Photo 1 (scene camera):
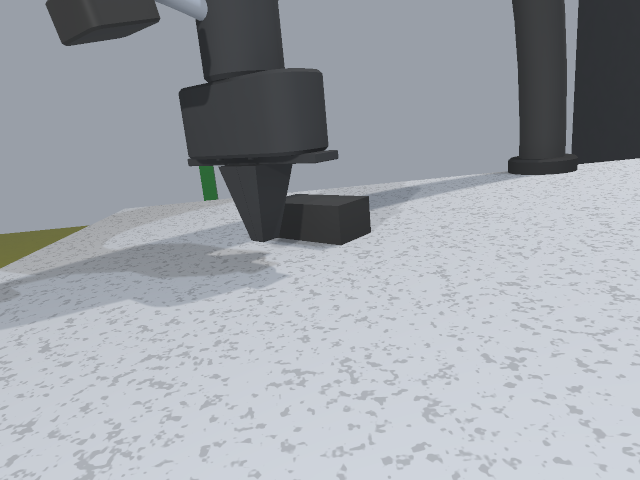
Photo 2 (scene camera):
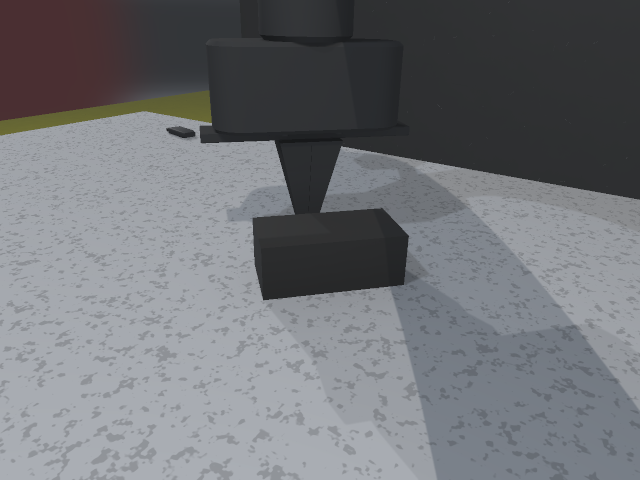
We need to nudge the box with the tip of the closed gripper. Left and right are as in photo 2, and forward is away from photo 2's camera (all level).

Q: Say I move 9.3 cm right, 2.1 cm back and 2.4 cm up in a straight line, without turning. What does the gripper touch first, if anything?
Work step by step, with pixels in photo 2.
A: Path of the gripper's tip: [305, 217] to [449, 197]
Height above the table: 1.2 cm to 3.6 cm
Nothing is in the way.
Answer: Nothing
